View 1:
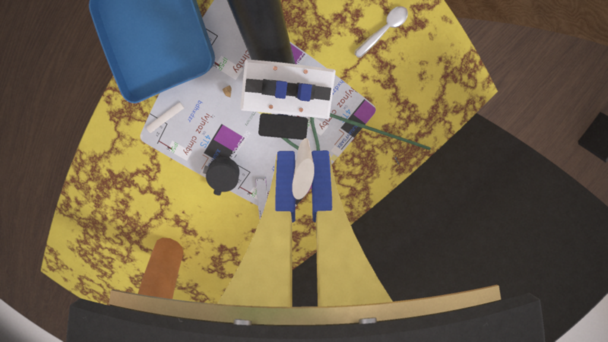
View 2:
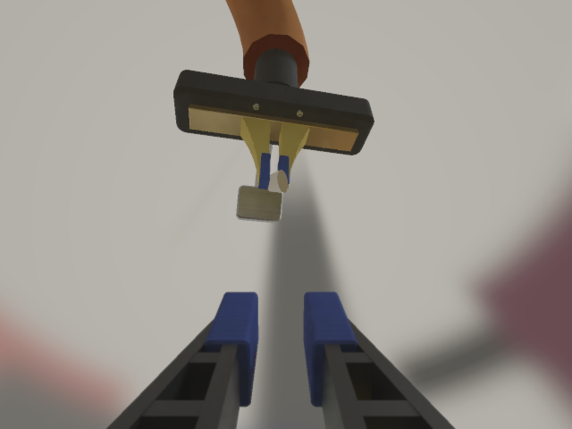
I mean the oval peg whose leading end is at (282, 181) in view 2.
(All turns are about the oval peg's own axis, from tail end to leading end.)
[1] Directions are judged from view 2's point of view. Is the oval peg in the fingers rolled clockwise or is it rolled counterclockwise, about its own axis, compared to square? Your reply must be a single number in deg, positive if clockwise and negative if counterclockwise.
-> -17
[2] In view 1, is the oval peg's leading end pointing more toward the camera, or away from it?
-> Away
